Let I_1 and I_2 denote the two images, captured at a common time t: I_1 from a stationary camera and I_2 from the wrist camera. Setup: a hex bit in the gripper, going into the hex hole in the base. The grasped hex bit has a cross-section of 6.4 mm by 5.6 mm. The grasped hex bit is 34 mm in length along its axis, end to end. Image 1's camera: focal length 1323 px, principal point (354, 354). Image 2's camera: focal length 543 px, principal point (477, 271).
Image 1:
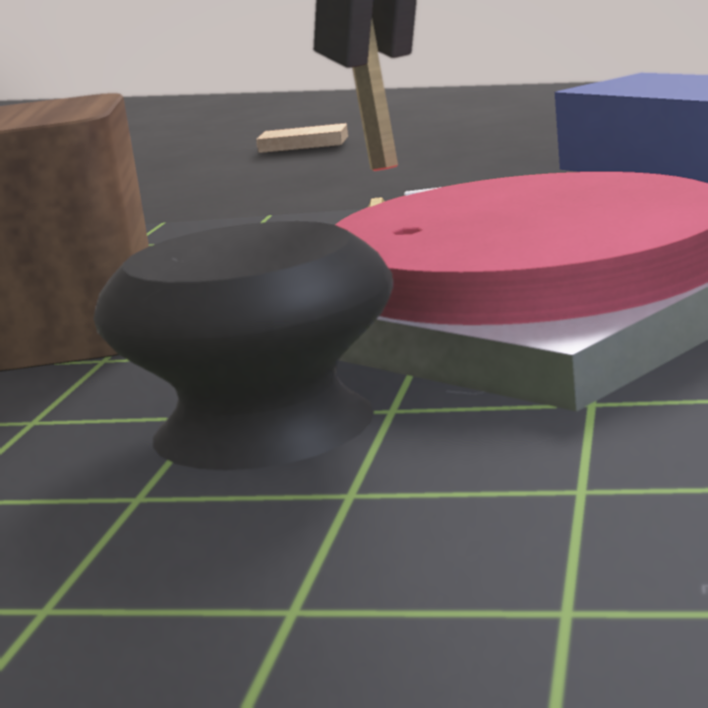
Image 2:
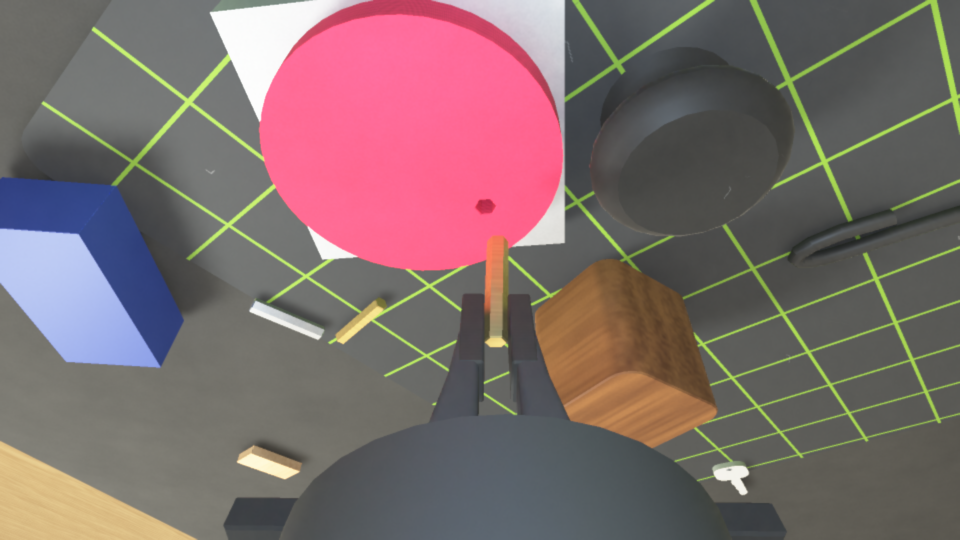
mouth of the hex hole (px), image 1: (407, 231)
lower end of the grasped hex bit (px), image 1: (384, 168)
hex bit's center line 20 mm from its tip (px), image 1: (367, 74)
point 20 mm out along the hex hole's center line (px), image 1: (397, 140)
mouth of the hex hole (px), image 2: (485, 207)
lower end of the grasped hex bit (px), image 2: (497, 240)
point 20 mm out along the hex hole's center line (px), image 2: (485, 251)
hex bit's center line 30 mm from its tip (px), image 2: (495, 328)
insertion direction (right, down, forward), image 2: [0.02, -0.73, 0.69]
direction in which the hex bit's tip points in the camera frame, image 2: [0.04, -0.81, 0.59]
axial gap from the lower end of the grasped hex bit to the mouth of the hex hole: 14.5 mm
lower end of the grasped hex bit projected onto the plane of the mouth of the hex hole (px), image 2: (497, 209)
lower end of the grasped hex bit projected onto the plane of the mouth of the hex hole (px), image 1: (391, 234)

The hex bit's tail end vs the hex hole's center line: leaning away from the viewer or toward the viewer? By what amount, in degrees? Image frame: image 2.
away, 8°

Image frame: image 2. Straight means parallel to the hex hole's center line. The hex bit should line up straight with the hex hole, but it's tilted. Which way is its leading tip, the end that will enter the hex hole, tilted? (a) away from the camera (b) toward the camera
b

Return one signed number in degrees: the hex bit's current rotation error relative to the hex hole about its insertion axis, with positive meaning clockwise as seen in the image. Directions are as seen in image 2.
6

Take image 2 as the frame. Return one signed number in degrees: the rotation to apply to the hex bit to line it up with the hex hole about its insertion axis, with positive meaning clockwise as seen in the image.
-6

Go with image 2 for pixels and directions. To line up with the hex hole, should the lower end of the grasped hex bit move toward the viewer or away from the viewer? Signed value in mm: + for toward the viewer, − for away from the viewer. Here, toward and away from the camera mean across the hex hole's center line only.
+0.8

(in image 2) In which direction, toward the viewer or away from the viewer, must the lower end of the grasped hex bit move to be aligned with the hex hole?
toward

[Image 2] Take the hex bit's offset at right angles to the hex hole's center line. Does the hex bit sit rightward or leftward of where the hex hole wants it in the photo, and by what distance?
Rightward, 3.7 mm

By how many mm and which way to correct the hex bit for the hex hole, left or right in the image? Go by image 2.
3.7 mm left
